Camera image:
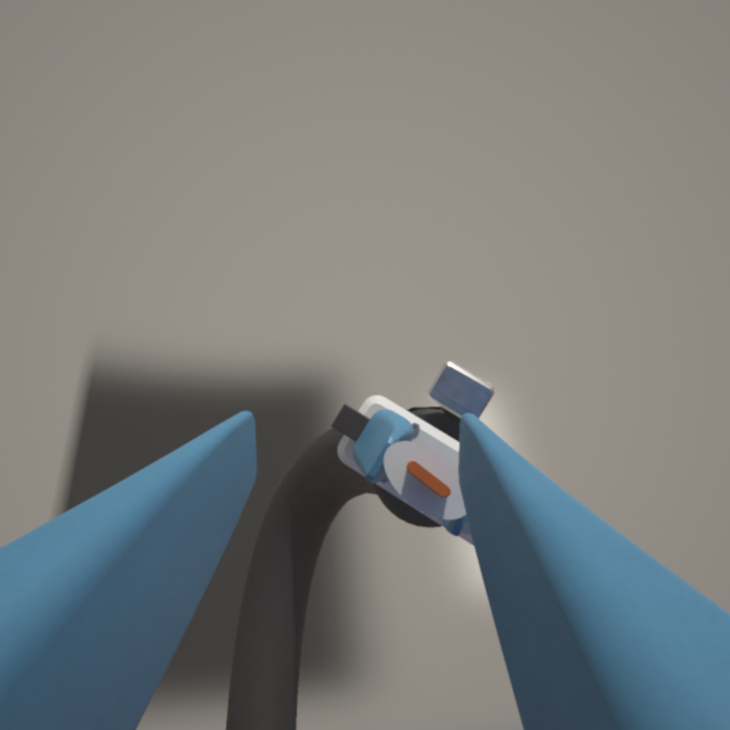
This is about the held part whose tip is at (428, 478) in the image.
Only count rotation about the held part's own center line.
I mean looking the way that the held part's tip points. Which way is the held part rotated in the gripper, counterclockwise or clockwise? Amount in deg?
counterclockwise, 5.8 deg

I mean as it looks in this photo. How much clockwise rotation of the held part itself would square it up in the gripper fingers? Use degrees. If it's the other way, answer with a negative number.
-5.8

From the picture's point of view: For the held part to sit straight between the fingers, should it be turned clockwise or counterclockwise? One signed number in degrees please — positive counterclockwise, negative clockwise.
5.8

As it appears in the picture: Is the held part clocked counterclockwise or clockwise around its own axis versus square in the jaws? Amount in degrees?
clockwise, 5.8 deg
